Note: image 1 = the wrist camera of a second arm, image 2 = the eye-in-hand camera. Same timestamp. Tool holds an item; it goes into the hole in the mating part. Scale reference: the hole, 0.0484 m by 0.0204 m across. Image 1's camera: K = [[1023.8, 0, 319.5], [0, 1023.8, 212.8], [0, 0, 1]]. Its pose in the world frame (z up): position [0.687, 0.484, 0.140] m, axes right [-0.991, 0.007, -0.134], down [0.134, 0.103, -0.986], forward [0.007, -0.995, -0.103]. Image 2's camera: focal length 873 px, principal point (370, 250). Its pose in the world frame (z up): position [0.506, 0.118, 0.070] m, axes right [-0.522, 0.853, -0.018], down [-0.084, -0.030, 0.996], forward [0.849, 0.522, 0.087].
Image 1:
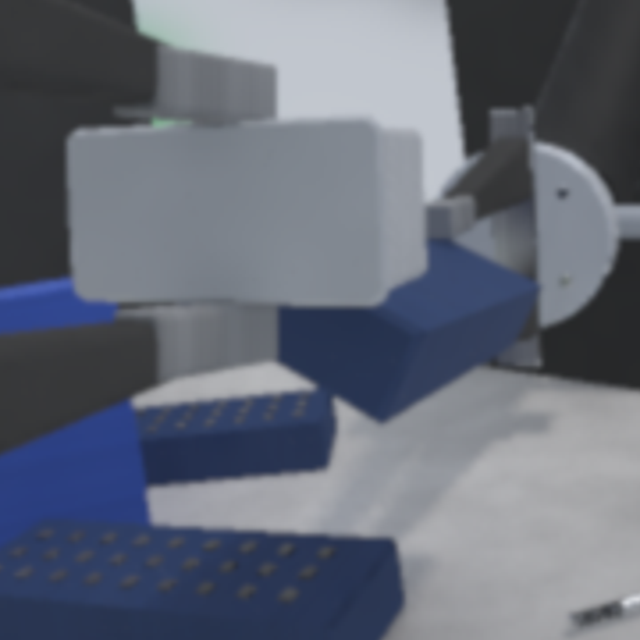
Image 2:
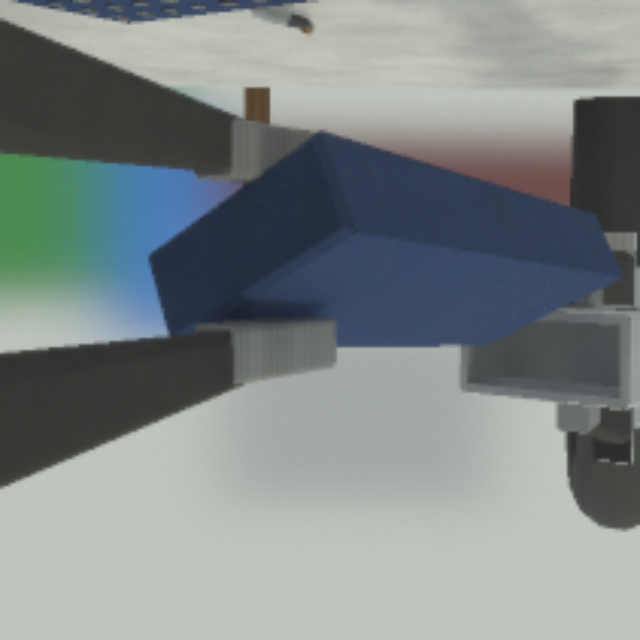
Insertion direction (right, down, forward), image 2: [0.60, 0.03, 0.80]
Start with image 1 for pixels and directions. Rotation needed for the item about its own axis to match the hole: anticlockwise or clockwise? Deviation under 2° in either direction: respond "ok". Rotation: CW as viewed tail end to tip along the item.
Clockwise
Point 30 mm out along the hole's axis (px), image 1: (340, 198)
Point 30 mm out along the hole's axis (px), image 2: (489, 363)
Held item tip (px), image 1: (293, 318)
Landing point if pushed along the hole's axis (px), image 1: (290, 319)
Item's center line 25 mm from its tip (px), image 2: (499, 277)
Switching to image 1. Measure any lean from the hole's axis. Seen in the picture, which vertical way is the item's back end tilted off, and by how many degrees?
Down, 3°
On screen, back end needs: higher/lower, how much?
Higher, 3°
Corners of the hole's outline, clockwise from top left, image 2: (468, 317), (620, 324), (619, 398), (467, 383)
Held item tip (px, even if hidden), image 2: (539, 282)
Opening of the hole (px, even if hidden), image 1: (284, 205)
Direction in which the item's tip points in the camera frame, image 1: [-0.38, 0.00, -0.93]
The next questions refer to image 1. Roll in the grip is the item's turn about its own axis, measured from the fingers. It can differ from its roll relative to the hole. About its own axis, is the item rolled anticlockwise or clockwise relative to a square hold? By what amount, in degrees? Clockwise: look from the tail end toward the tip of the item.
27° anticlockwise
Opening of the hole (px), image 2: (539, 355)
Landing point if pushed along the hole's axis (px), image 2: (541, 282)
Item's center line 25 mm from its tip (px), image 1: (340, 306)
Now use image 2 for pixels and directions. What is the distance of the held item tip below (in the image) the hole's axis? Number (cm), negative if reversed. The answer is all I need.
-2.1
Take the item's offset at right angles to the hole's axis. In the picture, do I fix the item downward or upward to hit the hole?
Fix it downward in the picture.
